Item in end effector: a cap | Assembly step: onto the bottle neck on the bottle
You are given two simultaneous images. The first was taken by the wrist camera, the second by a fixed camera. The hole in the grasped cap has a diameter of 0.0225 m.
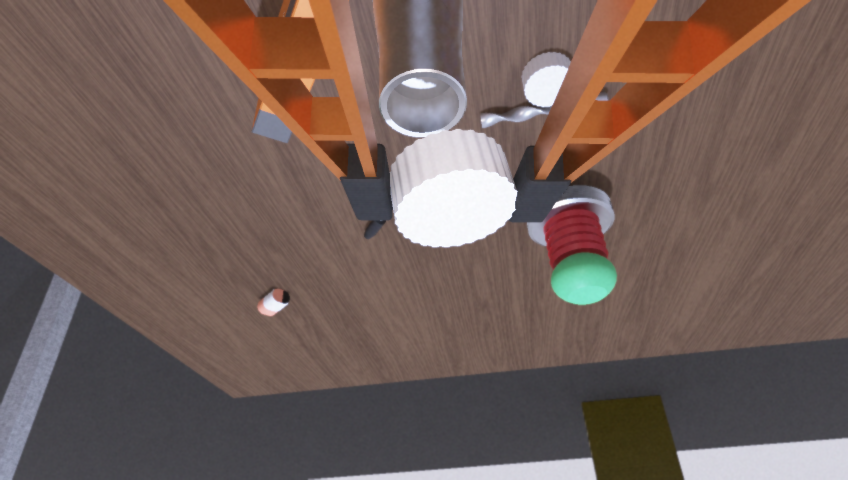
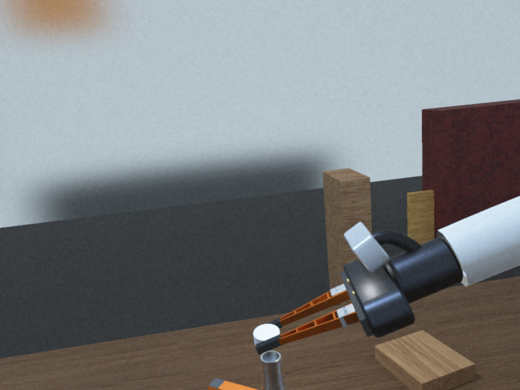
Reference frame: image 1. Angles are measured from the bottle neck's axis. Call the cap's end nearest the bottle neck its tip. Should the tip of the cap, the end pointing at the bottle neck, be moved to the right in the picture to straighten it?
Yes

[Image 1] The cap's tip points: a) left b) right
a

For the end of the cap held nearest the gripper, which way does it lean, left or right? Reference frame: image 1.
right

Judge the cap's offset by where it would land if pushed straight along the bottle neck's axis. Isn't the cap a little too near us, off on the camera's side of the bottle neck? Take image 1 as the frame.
No

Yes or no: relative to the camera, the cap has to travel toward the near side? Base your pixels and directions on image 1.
Yes

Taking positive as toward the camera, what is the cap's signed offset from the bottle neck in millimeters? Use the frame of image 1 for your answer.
-2 mm

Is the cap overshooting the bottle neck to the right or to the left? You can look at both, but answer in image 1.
right

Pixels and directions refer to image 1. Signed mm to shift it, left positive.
5 mm

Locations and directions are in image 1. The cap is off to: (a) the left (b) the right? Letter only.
b
